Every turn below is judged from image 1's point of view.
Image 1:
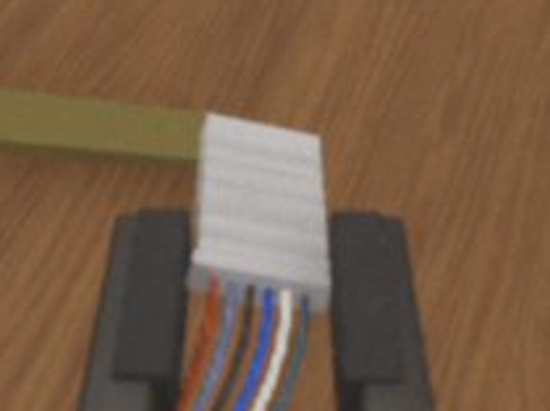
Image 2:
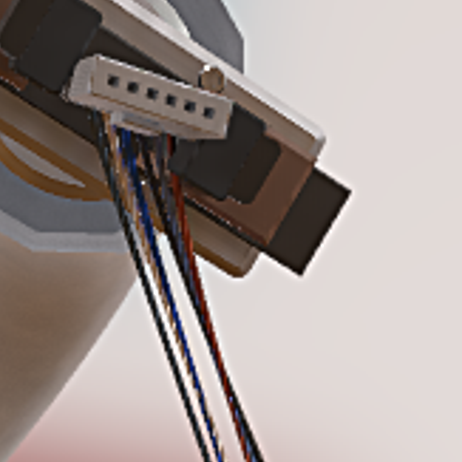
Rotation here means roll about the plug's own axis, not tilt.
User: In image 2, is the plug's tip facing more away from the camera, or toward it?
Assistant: Toward

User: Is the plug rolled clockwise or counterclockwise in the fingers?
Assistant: Clockwise
